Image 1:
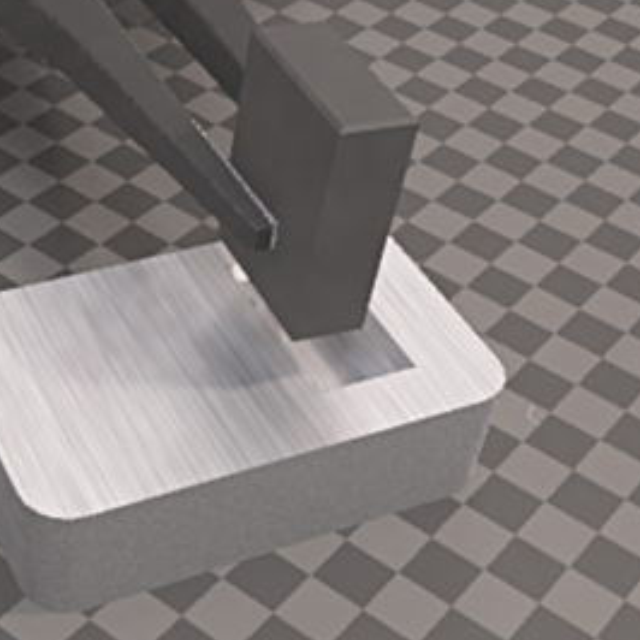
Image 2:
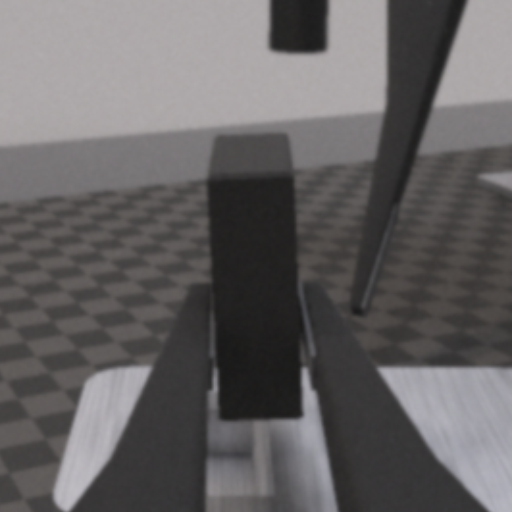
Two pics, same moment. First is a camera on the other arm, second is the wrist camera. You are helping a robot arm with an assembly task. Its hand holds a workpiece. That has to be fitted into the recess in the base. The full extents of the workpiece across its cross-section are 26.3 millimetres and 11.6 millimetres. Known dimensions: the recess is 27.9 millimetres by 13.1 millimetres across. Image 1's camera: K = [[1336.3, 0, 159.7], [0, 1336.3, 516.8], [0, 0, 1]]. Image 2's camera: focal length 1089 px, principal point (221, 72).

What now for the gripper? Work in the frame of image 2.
Tilt the workpiece's back end 3° to the right, pivoting on its leading end. Move the workpiece 7.2 mm to the left and 0.8 mm nearer to the camera. Then slide it straight in.

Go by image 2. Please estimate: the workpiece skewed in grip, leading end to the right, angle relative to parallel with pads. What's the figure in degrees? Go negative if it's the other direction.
3

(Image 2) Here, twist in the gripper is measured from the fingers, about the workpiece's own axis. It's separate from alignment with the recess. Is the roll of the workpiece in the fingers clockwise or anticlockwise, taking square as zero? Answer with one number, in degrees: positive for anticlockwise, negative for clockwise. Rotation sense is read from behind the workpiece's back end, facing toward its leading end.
-2
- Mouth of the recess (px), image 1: (318, 315)
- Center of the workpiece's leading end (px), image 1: (287, 283)
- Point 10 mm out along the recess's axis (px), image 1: (328, 264)
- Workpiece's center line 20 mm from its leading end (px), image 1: (312, 168)
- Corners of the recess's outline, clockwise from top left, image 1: (241, 271), (312, 254), (399, 361), (324, 382)
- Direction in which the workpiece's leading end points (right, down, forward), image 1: [-0.11, 0.67, 0.73]
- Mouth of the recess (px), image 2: (212, 438)
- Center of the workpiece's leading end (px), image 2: (260, 381)
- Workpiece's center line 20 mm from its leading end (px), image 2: (255, 251)
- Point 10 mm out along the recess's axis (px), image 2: (212, 374)
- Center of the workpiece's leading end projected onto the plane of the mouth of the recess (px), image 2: (260, 436)
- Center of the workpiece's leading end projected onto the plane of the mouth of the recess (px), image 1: (279, 328)
